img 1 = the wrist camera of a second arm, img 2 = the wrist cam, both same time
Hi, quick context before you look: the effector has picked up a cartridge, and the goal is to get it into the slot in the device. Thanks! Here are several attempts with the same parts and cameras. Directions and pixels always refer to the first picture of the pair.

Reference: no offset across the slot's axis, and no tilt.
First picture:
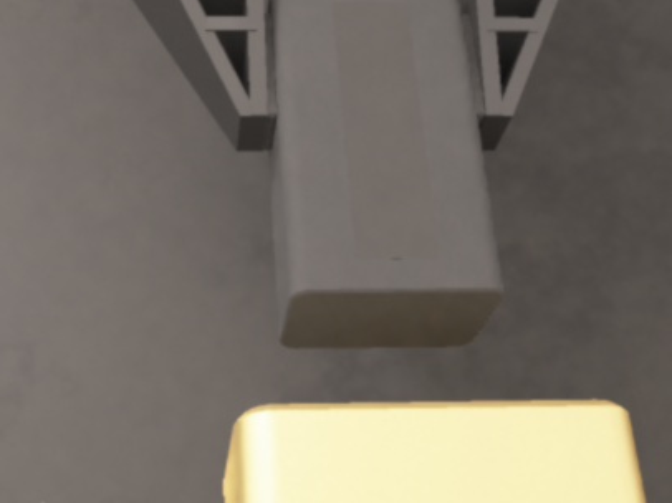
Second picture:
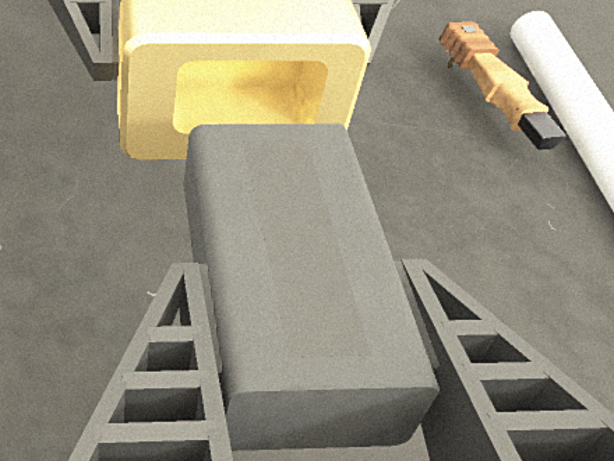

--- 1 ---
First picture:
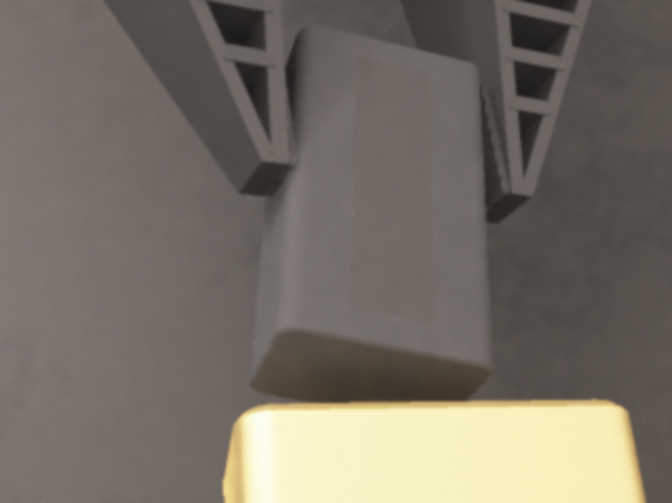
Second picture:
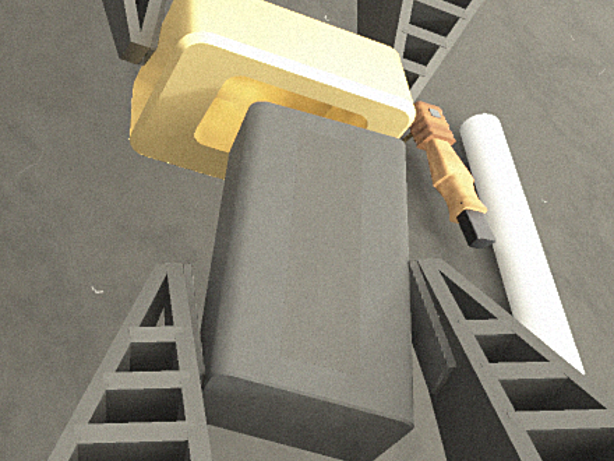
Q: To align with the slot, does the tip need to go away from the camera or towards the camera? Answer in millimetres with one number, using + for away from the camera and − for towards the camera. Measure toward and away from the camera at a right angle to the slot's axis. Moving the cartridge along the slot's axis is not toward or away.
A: +4.8
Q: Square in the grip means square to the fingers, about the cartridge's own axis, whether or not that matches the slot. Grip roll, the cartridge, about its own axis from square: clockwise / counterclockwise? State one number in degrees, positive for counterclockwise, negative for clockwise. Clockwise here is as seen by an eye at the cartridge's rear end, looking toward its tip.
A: -8
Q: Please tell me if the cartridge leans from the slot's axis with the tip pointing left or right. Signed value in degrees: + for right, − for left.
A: -5
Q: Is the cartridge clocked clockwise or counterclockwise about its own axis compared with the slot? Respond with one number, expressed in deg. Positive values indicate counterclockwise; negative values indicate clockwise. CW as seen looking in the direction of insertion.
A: +10
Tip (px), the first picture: (367, 381)
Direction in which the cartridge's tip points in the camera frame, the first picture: [-0.09, 0.90, -0.43]

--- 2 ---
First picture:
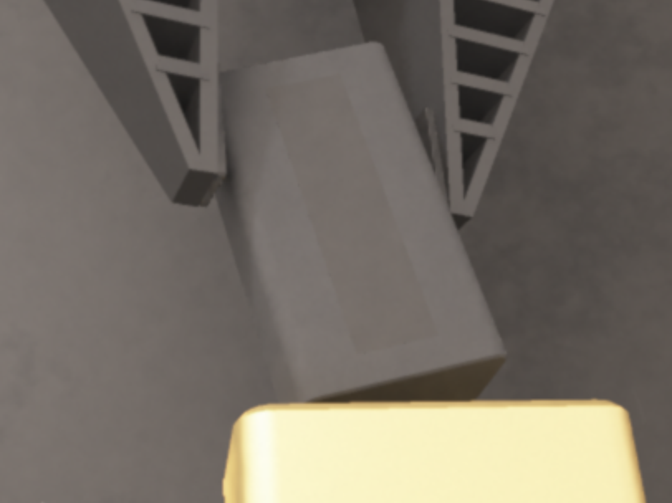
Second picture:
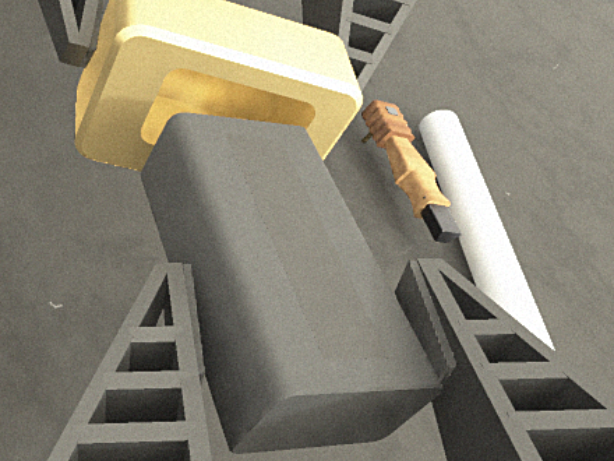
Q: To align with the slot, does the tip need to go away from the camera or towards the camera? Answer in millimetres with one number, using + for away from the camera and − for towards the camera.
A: -2.2
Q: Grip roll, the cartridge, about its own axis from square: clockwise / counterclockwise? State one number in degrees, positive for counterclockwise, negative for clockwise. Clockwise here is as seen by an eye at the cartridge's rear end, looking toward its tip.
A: -19
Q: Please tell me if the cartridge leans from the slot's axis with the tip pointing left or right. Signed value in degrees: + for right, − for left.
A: +13
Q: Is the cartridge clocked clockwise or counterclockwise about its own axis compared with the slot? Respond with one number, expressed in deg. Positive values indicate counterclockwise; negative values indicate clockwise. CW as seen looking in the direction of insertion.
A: -1
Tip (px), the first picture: (395, 402)
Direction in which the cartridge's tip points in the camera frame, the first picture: [0.25, 0.91, -0.32]

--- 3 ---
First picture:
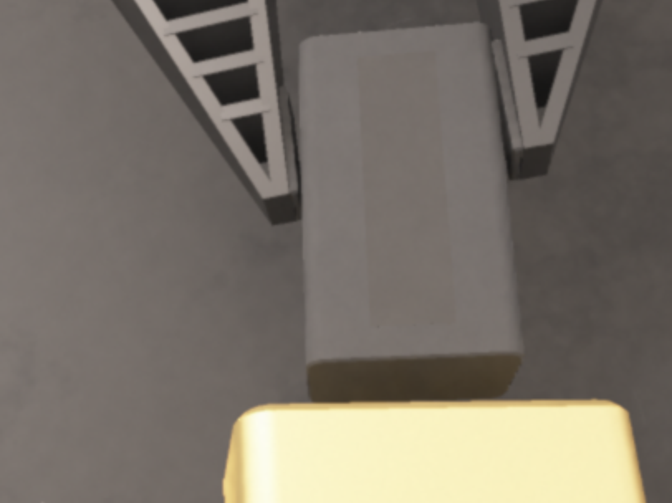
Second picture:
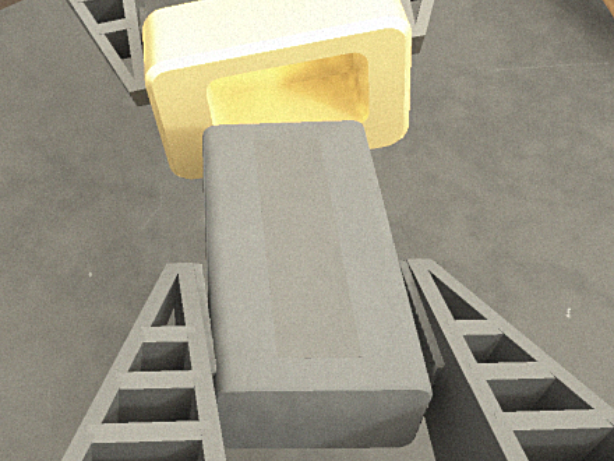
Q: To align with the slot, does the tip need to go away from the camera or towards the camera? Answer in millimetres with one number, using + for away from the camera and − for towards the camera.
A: -4.7
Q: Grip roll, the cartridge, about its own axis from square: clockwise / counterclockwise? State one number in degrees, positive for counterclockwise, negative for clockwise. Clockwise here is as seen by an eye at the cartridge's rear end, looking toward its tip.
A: +6
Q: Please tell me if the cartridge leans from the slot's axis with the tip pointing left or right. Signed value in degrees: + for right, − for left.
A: -3
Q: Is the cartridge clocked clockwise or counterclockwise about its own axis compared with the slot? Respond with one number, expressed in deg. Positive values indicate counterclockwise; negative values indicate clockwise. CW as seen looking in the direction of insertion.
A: -9
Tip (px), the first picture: (410, 381)
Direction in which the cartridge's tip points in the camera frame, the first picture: [-0.01, 0.95, -0.30]
